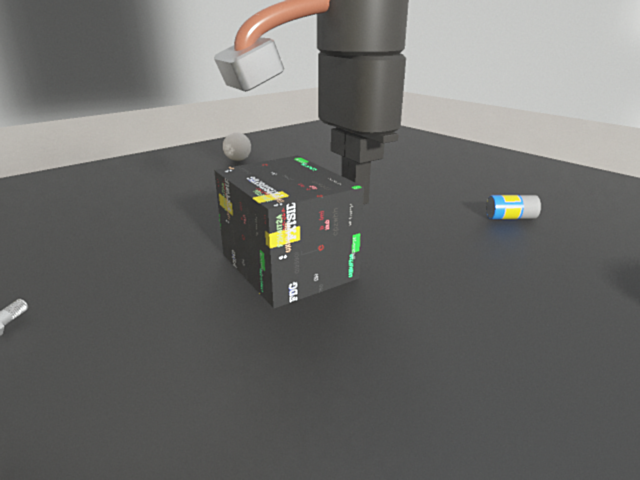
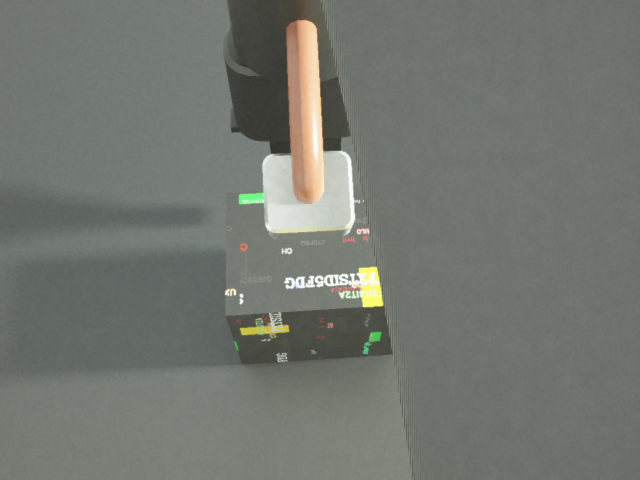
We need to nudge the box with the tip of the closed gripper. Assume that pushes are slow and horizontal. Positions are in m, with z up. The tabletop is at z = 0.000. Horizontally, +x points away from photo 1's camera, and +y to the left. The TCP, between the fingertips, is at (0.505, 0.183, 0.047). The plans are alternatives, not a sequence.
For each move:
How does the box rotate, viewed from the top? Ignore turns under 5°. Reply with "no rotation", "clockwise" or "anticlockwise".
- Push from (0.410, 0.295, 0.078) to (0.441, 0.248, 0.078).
anticlockwise
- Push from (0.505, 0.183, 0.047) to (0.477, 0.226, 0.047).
no rotation
